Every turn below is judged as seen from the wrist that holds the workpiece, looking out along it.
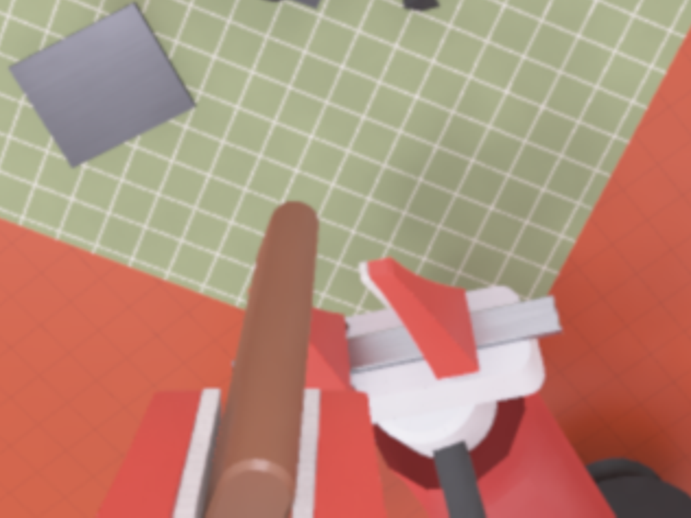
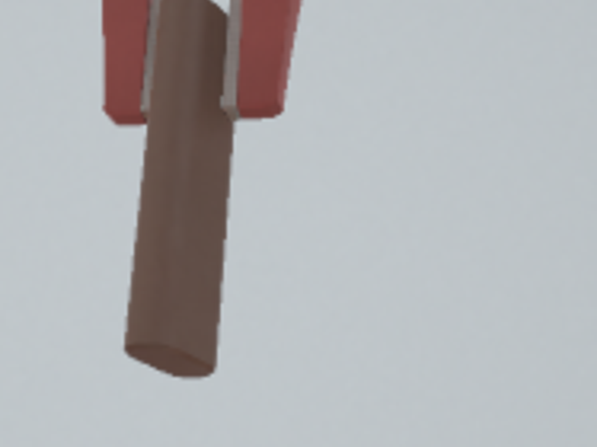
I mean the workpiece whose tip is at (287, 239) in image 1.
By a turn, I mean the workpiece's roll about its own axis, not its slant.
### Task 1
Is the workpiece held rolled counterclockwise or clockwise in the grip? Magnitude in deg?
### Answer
20° clockwise

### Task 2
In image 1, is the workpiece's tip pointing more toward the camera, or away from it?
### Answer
Away

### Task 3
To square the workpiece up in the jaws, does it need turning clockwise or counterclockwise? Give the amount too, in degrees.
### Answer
20° counterclockwise
